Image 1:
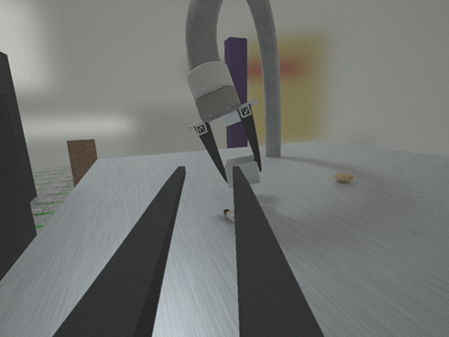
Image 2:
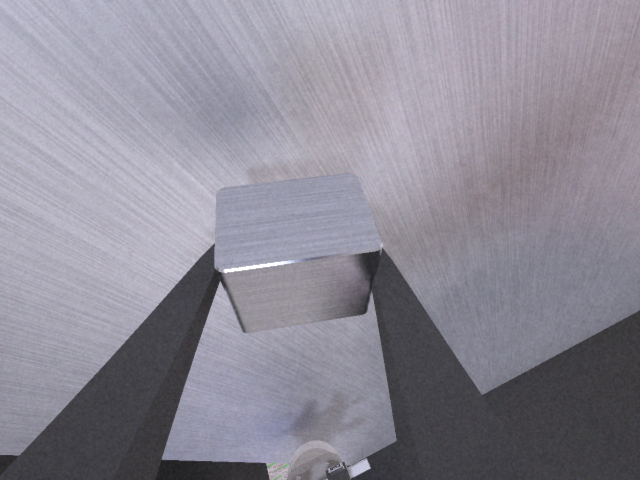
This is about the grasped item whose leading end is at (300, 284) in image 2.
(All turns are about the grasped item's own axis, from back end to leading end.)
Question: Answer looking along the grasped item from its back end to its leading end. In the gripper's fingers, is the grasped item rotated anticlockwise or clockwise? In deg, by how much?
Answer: anticlockwise, 9.9°
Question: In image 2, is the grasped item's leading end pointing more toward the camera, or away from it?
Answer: away
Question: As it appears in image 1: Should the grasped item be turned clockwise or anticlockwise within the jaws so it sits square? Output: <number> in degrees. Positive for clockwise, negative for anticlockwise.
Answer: -9.9
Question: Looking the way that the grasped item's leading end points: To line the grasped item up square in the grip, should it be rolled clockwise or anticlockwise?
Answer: clockwise
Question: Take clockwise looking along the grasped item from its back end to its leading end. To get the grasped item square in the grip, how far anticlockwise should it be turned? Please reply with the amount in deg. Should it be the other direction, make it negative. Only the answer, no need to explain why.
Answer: -9.9
